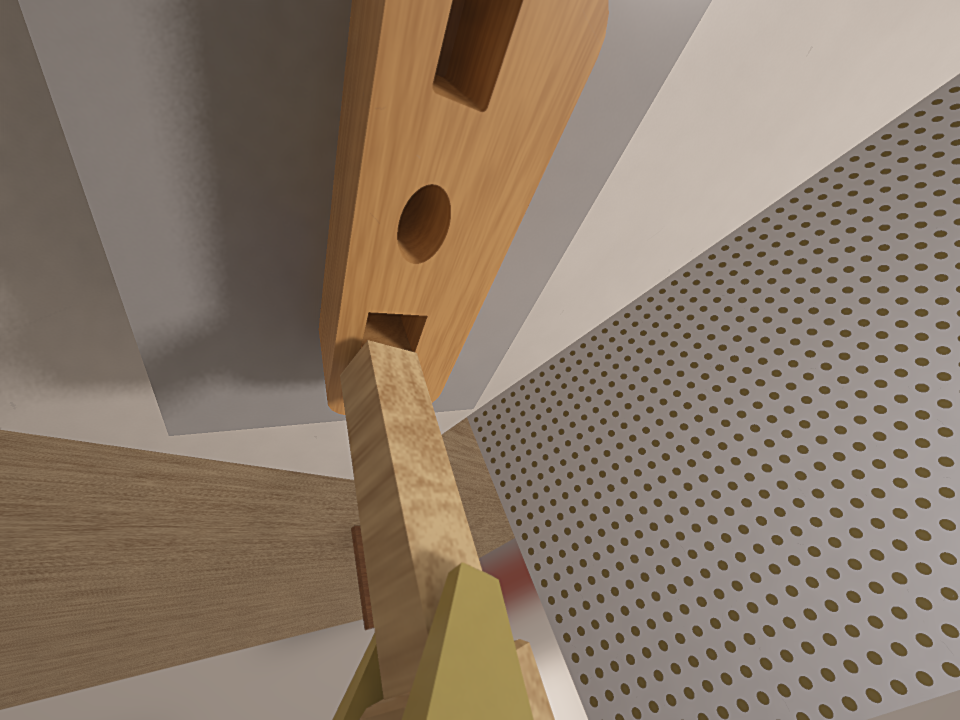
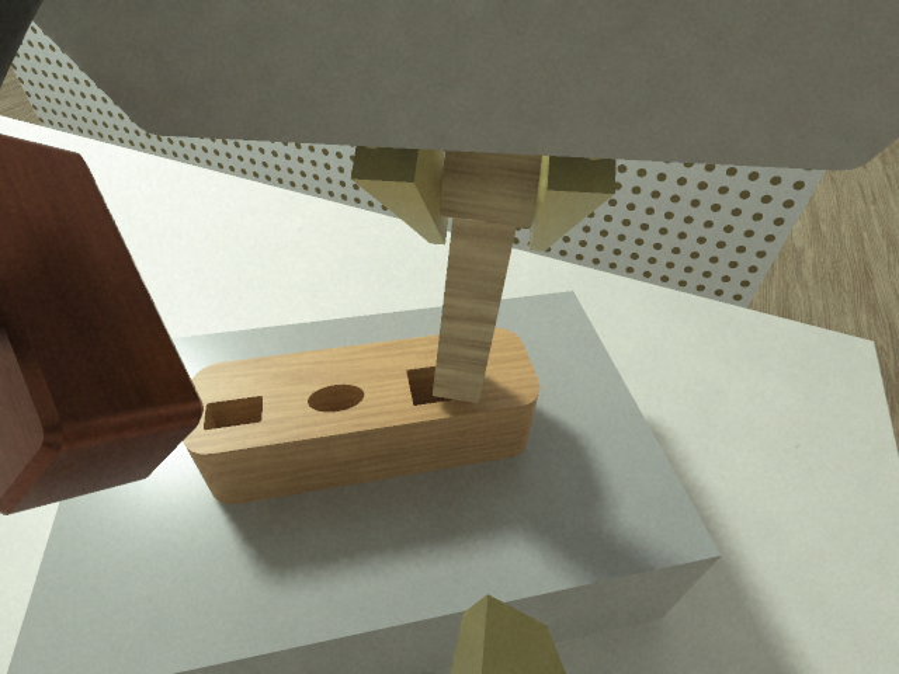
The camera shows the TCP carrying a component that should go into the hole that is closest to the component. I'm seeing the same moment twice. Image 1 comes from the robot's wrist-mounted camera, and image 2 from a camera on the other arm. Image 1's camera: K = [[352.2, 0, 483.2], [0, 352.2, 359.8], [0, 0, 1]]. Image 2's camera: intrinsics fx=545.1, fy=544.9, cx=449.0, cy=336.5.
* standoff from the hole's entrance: 2 mm
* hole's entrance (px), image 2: (432, 384)
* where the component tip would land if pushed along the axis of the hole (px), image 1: (377, 356)
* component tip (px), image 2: (458, 382)
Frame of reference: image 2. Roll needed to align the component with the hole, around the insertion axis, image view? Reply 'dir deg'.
ccw 19
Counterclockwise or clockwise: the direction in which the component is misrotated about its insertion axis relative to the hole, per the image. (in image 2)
clockwise
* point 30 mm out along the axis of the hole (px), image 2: (433, 319)
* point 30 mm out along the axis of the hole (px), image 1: (421, 429)
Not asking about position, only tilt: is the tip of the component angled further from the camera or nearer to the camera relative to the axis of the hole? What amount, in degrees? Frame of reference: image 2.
1 deg nearer
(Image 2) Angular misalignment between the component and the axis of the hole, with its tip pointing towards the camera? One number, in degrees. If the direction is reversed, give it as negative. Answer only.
1
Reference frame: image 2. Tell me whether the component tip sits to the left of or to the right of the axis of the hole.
right
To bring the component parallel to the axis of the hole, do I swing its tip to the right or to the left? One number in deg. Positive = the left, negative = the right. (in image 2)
-4
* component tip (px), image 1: (378, 363)
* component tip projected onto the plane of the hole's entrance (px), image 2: (457, 387)
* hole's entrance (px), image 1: (393, 336)
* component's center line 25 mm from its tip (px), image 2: (466, 328)
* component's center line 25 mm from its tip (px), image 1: (396, 444)
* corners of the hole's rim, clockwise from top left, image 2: (406, 370), (450, 364), (460, 399), (413, 405)
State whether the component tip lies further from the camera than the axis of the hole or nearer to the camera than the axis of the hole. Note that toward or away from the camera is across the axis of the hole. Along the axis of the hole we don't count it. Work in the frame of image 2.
nearer
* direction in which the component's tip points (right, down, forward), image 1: [-0.33, -0.77, 0.55]
